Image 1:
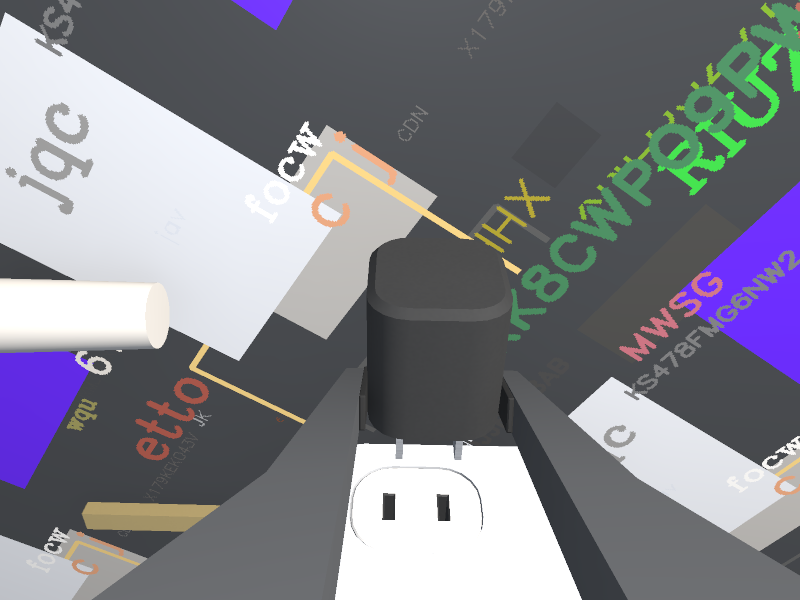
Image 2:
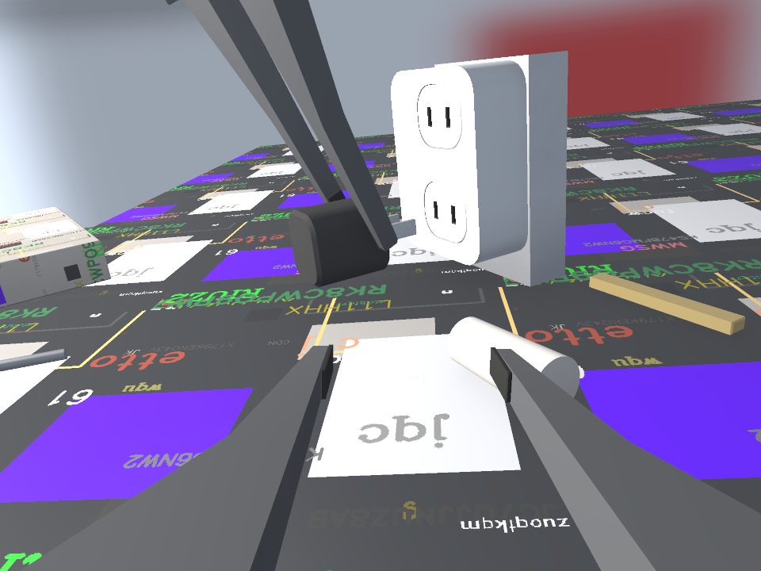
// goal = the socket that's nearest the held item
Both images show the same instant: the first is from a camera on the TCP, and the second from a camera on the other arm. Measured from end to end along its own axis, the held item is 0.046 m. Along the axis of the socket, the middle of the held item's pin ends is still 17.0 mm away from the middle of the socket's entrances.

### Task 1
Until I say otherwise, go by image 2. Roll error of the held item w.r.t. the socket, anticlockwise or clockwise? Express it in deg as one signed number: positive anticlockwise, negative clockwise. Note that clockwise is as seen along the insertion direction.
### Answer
+0.2
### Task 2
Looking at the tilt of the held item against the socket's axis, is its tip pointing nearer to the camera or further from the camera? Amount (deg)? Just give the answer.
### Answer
0.0°
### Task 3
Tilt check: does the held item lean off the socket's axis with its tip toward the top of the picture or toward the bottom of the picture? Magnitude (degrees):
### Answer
0.0°
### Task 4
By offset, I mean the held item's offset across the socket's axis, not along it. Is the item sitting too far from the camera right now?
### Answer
Yes
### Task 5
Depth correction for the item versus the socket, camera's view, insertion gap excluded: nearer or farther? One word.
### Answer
nearer
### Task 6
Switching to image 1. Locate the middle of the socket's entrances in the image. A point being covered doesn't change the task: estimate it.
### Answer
x=416, y=506
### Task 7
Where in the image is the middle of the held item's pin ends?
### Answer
x=427, y=449
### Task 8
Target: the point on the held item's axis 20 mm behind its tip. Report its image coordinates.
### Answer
x=432, y=380
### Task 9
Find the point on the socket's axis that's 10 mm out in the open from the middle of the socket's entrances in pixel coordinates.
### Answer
x=417, y=477
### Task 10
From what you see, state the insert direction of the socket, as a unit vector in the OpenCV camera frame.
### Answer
[-0.02, 0.83, 0.55]
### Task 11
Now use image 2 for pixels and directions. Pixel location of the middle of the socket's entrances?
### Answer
x=444, y=212
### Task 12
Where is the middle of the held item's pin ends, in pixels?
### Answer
x=407, y=223
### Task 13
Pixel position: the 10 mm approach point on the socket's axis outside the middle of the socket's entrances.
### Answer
x=424, y=217
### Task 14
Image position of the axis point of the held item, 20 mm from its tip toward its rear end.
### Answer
x=364, y=234
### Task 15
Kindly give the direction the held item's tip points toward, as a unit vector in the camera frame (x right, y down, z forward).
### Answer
[0.87, -0.25, 0.43]
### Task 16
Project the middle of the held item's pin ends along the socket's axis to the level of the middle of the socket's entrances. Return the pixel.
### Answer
x=441, y=215
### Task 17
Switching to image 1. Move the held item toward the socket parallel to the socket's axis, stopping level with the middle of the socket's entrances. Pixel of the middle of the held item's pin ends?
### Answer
x=424, y=501
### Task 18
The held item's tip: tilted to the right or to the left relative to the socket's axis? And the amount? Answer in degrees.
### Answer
0.0°
